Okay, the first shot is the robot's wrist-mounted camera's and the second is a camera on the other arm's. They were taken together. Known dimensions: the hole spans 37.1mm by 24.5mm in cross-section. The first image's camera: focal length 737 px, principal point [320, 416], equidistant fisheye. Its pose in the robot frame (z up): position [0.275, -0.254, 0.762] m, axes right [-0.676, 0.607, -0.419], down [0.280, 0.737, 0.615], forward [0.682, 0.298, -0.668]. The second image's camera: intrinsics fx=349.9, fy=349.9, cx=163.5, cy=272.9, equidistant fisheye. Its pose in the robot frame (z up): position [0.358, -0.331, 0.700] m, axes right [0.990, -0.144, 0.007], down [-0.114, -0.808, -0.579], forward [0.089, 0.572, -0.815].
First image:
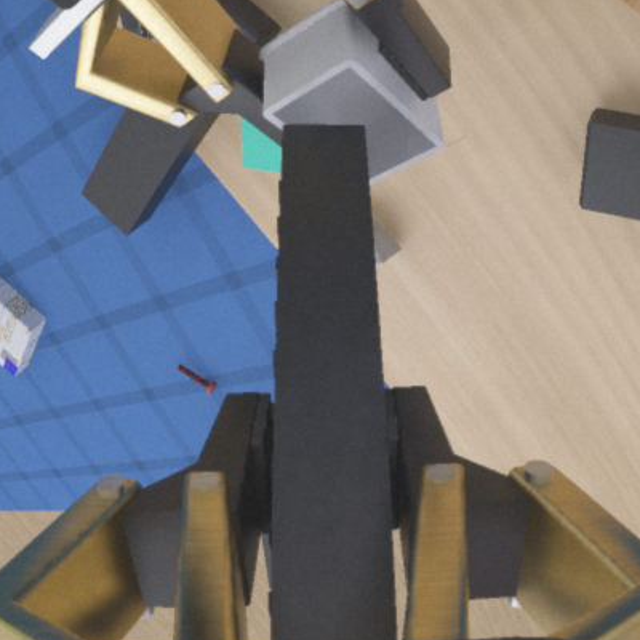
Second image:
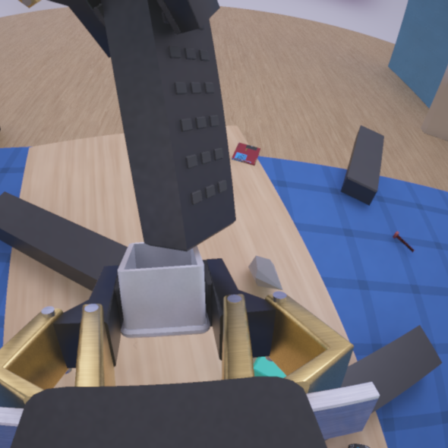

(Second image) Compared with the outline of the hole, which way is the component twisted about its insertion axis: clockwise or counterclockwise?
It's twisted clockwise.
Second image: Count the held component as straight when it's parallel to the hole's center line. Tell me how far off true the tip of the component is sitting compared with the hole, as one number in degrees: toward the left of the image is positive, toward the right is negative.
-4.6°
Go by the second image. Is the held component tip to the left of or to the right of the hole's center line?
right
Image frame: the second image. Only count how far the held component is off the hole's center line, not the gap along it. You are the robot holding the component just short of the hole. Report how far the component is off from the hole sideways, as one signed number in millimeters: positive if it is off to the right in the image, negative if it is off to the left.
+12 mm
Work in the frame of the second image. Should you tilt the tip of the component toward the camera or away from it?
toward
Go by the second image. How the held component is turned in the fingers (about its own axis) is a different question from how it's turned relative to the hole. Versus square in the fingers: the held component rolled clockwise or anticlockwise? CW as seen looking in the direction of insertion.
clockwise
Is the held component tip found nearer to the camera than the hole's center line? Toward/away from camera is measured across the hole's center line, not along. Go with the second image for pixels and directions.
no
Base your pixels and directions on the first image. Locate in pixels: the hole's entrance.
[357, 129]
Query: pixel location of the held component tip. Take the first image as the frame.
[322, 169]
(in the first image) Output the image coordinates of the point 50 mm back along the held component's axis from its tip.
[325, 325]
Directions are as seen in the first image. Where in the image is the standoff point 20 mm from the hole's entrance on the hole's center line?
[361, 190]
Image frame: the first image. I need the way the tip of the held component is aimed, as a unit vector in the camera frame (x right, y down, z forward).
[-0.01, -0.88, 0.48]
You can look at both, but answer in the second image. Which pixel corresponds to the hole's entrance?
[161, 252]
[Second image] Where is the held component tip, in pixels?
[192, 234]
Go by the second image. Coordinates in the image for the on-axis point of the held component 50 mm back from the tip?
[173, 100]
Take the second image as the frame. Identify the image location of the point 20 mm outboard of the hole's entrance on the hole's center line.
[157, 200]
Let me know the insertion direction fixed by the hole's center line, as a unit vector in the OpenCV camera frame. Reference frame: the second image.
[0.07, 0.95, 0.31]
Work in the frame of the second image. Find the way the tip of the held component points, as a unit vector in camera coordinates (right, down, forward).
[0.15, 0.90, 0.41]
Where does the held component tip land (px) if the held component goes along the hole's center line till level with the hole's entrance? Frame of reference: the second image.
[193, 250]
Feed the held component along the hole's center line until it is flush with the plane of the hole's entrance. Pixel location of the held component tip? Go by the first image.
[321, 151]
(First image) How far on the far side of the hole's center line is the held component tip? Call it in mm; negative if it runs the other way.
+8
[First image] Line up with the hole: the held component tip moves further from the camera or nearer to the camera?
nearer
